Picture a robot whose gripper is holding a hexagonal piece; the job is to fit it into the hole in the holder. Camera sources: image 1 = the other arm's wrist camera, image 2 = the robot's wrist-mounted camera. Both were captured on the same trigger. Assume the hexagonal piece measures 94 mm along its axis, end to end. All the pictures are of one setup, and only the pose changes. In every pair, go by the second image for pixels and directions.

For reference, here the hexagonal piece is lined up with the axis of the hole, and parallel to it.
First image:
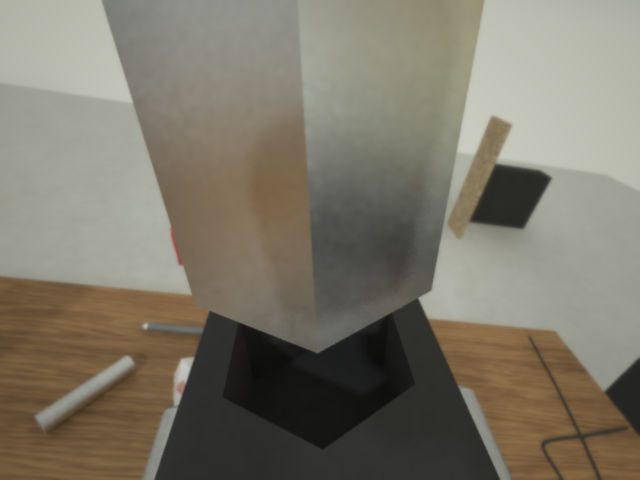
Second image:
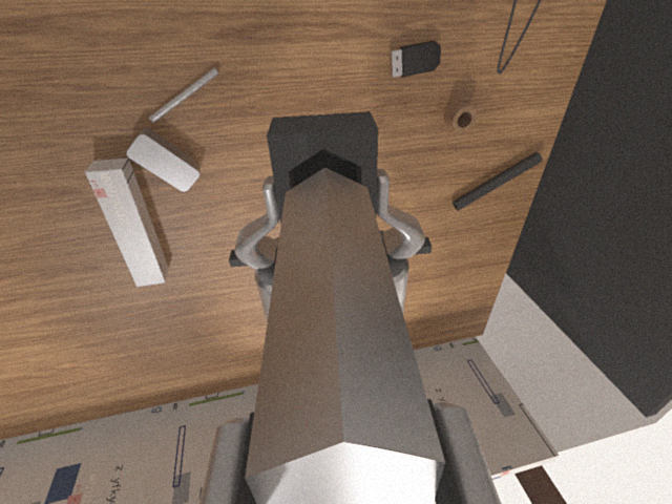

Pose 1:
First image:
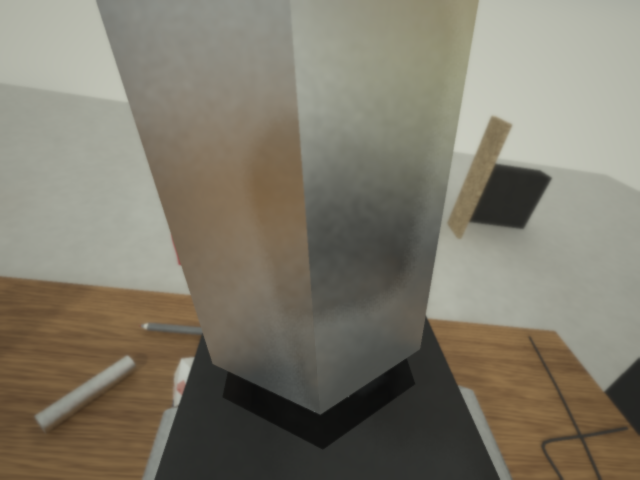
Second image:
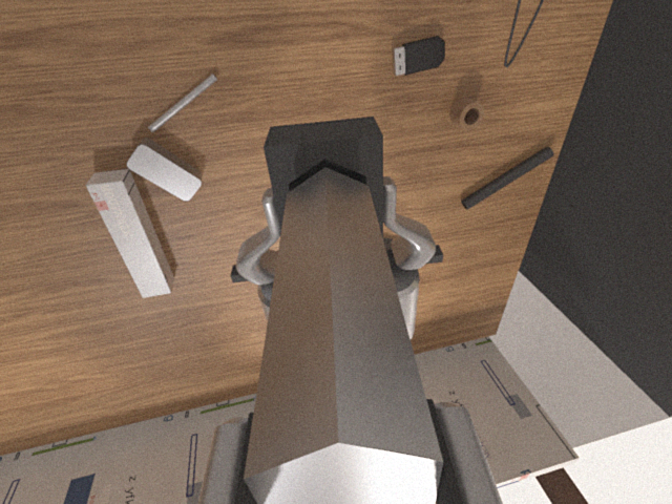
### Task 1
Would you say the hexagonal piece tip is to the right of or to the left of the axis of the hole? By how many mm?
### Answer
left, 0.1 mm
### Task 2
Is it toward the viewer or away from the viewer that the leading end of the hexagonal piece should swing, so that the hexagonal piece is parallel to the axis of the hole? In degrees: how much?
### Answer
0 degrees
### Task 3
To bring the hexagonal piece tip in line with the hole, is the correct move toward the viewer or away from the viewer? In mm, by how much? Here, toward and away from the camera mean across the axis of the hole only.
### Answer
0.0 mm

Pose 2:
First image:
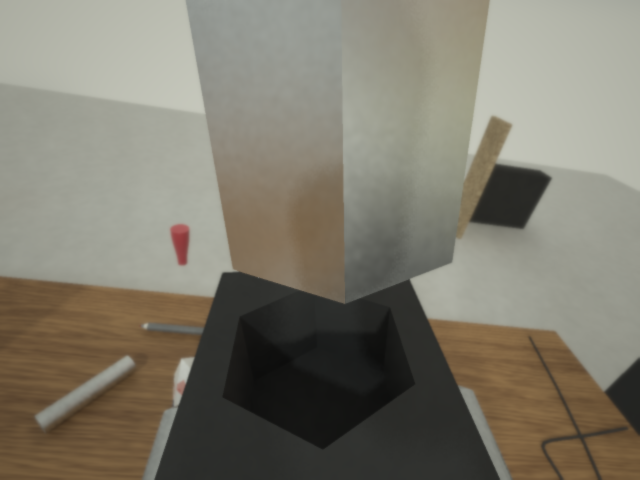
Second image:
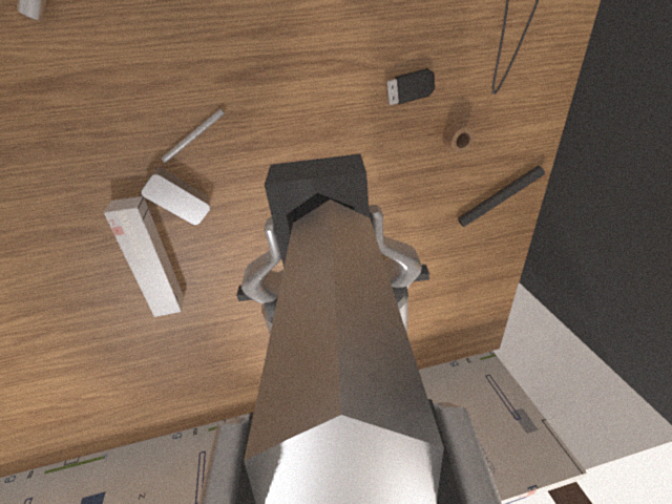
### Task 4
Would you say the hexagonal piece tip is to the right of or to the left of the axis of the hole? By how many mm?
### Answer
right, 4.1 mm
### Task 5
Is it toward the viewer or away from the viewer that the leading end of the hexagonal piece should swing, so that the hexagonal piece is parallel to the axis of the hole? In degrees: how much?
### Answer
toward, 7 degrees
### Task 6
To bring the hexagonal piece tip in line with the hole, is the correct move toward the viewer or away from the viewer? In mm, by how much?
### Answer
away, 4.9 mm
